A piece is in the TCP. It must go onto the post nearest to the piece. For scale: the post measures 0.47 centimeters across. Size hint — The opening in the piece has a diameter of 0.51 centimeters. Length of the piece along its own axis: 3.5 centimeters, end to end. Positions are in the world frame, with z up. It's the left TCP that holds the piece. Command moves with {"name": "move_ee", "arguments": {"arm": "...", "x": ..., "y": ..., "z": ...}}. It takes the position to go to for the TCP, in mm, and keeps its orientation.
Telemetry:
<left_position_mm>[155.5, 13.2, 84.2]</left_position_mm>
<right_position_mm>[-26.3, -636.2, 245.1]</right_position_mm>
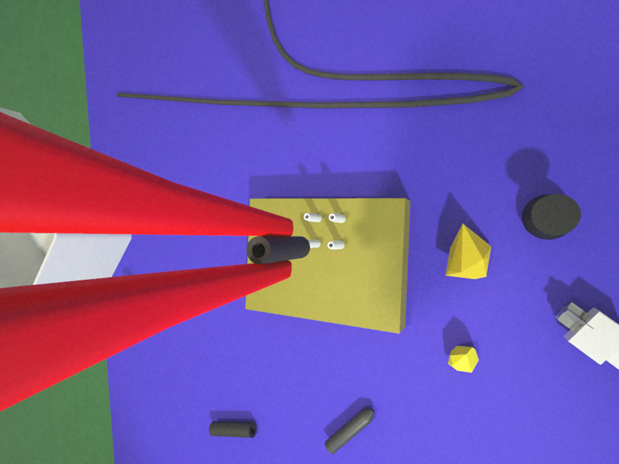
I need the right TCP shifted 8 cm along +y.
{"name": "move_ee", "arguments": {"arm": "right", "x": -26.3, "y": -556.2, "z": 245.1}}
